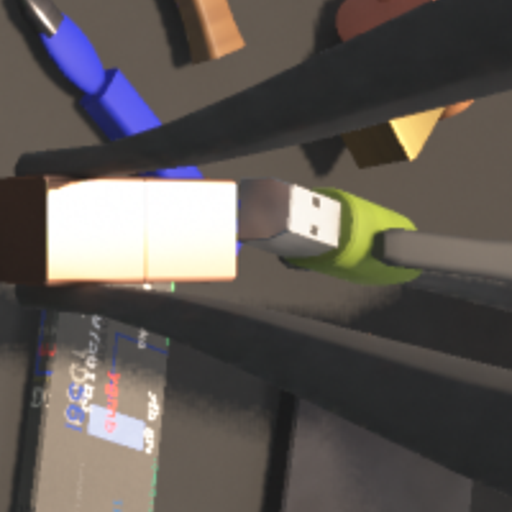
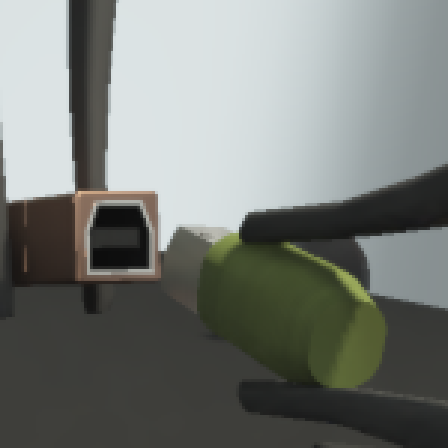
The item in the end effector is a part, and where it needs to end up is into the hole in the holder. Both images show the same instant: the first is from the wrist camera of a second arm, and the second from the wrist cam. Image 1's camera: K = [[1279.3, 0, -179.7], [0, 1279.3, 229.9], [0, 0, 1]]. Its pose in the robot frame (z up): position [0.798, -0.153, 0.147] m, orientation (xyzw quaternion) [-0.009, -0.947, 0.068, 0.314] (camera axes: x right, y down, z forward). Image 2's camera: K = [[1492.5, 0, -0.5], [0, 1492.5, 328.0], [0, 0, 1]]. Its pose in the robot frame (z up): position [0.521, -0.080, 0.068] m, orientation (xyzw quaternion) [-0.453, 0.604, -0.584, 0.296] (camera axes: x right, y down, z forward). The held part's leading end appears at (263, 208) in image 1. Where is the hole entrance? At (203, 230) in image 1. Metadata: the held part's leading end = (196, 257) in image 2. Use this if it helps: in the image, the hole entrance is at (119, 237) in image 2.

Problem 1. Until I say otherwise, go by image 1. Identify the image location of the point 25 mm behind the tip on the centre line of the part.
(361, 243)

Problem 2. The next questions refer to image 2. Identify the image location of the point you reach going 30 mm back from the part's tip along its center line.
(321, 329)

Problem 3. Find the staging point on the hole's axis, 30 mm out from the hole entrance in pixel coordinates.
(272, 225)

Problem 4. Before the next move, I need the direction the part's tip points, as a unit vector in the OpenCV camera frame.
[-0.27, -0.27, 0.93]

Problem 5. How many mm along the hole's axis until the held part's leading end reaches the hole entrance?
12.1 mm

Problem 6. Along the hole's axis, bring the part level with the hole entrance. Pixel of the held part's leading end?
(139, 260)

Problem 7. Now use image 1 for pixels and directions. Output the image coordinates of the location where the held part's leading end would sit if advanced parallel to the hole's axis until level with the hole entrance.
(186, 207)

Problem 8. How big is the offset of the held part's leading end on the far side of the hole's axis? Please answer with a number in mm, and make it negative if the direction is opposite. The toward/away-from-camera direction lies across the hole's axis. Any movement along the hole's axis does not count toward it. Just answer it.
2.8

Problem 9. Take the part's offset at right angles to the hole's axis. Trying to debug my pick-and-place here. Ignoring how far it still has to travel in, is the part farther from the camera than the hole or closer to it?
Farther

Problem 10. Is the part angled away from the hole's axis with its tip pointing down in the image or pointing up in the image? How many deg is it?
Up, 10 deg

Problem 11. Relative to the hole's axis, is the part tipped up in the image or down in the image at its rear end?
Down

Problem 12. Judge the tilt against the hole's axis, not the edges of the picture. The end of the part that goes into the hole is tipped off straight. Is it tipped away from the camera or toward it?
toward

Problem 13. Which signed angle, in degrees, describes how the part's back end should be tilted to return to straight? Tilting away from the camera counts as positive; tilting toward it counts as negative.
-14°

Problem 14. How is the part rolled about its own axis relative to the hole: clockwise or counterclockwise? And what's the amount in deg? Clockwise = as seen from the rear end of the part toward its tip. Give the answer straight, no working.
Clockwise, 3 deg

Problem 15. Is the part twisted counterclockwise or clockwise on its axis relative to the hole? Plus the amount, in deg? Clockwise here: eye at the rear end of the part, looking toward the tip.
Clockwise, 3 deg
